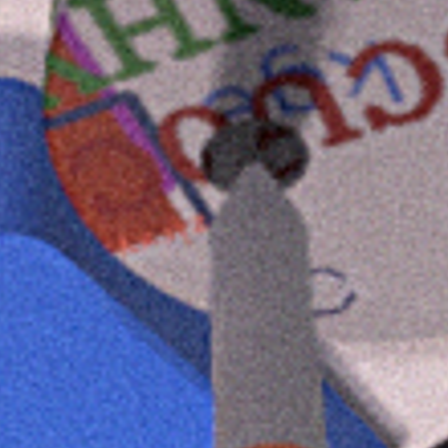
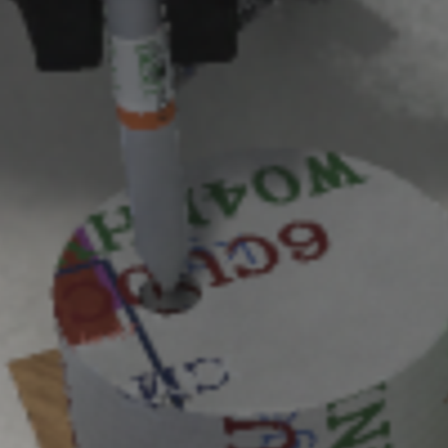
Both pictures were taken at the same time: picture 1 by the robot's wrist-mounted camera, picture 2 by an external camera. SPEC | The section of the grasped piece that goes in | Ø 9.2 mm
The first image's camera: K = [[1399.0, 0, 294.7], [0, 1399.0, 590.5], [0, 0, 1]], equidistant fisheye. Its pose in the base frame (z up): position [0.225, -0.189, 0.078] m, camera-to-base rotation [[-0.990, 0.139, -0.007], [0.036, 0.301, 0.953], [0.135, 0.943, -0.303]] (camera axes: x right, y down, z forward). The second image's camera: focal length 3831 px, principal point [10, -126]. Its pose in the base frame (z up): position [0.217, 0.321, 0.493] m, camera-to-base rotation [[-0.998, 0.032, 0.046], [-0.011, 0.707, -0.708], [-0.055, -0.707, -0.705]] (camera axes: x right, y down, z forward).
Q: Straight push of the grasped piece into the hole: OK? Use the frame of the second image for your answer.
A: Yes. It's lined up and straight, so slide it straight in.
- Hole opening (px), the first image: [254, 159]
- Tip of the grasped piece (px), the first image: [254, 172]
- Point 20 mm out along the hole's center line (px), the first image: [264, 313]
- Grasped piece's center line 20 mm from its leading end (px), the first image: [263, 329]
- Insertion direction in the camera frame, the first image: [-0.06, -0.87, 0.49]
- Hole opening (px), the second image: [170, 293]
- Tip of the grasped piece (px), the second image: [168, 285]
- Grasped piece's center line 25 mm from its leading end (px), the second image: [153, 165]
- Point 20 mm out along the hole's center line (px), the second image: [158, 198]
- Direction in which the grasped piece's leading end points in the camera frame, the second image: [0.12, 0.83, 0.54]
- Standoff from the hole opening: 1.8 mm
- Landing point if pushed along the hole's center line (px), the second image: [169, 293]
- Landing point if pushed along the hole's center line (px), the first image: [253, 159]

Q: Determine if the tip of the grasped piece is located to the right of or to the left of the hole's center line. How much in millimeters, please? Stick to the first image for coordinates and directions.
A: 0.1 mm left
